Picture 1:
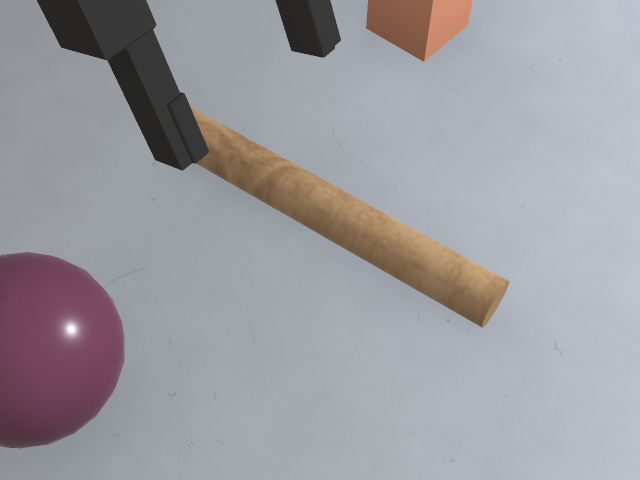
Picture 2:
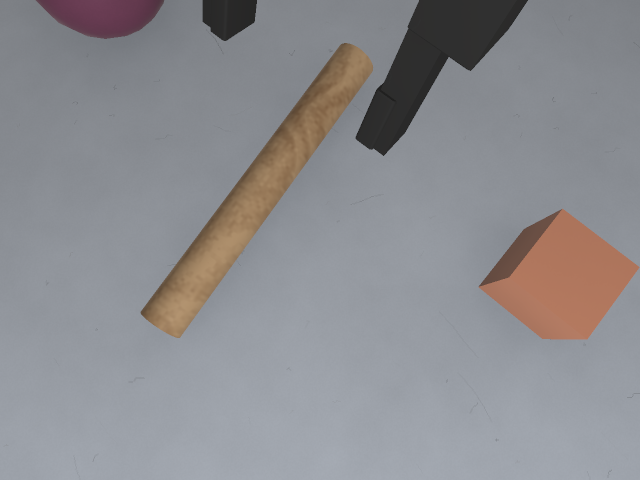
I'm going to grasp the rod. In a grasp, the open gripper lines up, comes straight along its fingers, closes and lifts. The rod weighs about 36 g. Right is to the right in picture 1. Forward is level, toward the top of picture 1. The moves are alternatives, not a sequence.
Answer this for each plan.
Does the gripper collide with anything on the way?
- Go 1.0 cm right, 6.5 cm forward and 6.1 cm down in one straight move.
Yes
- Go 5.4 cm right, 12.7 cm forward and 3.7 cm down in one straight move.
Yes
